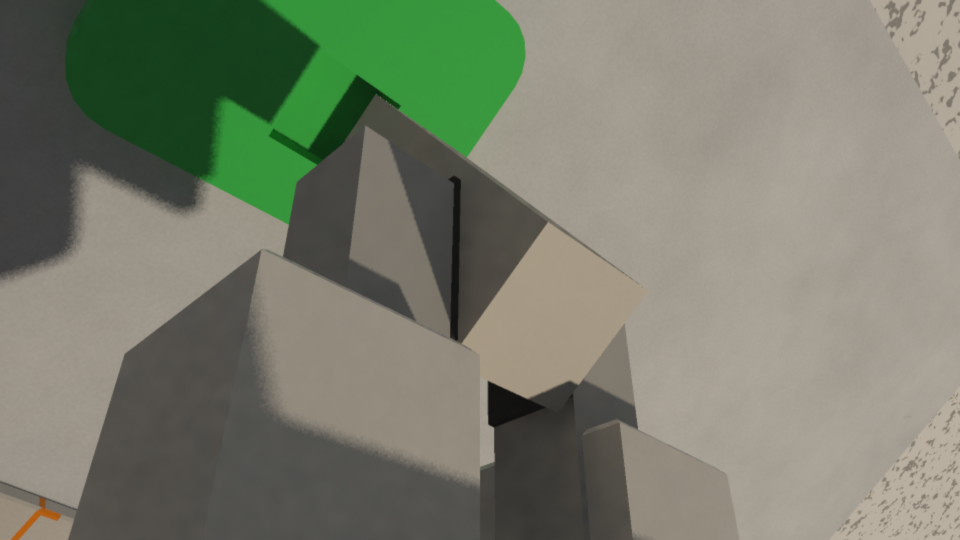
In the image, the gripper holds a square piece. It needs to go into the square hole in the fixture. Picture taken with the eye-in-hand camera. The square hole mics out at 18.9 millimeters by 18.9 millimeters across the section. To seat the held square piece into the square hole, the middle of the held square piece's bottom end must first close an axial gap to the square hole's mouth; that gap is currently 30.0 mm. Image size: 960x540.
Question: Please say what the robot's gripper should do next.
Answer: It's lined up and straight, so guide it straight in.
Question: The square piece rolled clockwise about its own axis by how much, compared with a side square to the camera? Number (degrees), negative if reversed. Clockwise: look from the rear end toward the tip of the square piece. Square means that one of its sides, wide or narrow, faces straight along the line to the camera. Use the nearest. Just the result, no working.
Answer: -10
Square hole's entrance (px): x=336, y=120
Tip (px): x=387, y=167
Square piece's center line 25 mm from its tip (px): x=448, y=224
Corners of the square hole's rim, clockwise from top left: x=323, y=51, x=401, y=105, x=349, y=183, x=268, y=136
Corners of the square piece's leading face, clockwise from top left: x=375, y=94, x=455, y=149, x=398, y=233, x=315, y=185
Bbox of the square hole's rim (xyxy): [268, 51, 401, 183]
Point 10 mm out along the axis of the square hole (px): x=351, y=134
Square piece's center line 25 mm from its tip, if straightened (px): x=448, y=223
